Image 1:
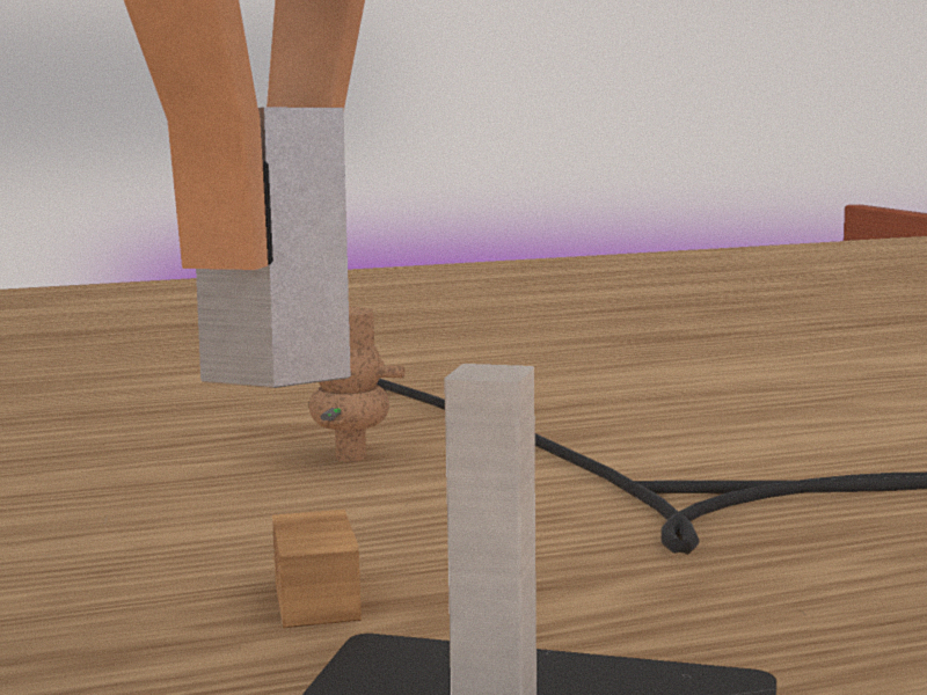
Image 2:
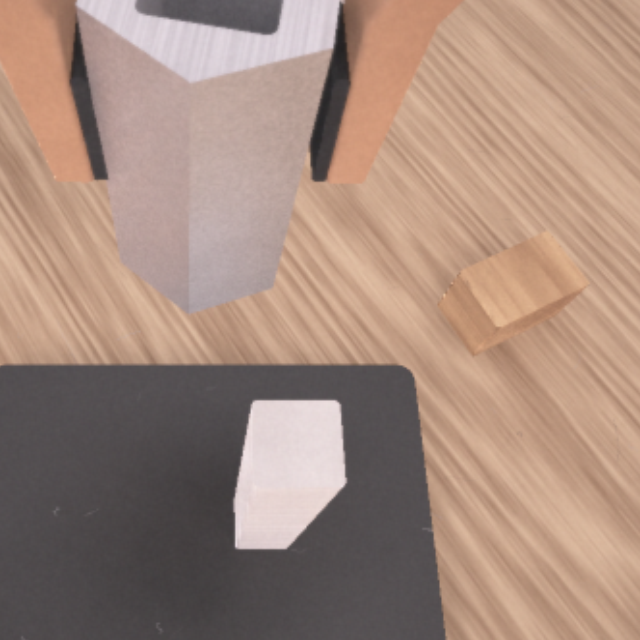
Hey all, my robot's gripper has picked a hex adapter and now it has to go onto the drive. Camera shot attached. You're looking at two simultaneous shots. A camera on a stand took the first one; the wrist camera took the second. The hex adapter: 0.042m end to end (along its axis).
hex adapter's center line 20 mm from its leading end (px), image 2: (208, 146)
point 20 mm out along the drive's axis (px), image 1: (488, 253)
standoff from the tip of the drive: 2 mm
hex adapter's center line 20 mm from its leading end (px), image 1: (273, 250)
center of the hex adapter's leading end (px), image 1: (277, 372)
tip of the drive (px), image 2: (297, 442)
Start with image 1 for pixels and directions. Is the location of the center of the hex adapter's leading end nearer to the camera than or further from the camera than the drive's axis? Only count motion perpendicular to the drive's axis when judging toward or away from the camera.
nearer
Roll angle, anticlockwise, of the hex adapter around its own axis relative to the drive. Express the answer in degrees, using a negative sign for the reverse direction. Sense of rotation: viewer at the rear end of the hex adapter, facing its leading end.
-10
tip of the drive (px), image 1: (490, 372)
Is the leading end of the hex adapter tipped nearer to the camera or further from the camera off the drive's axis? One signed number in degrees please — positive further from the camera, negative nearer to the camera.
-2
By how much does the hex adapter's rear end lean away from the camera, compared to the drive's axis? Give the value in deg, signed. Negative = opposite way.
+2
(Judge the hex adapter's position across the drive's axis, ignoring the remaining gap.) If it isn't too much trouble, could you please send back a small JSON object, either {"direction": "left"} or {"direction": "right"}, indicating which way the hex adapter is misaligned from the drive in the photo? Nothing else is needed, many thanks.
{"direction": "left"}
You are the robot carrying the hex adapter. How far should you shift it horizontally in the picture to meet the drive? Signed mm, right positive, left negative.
+35 mm
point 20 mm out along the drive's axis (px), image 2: (321, 391)
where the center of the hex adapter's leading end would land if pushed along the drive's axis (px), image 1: (278, 382)
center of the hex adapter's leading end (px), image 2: (204, 239)
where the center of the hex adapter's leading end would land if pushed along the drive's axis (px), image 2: (204, 245)
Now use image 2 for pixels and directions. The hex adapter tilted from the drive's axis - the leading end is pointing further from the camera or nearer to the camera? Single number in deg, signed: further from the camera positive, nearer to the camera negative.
0
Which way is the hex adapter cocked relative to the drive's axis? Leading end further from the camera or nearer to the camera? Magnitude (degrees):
0°
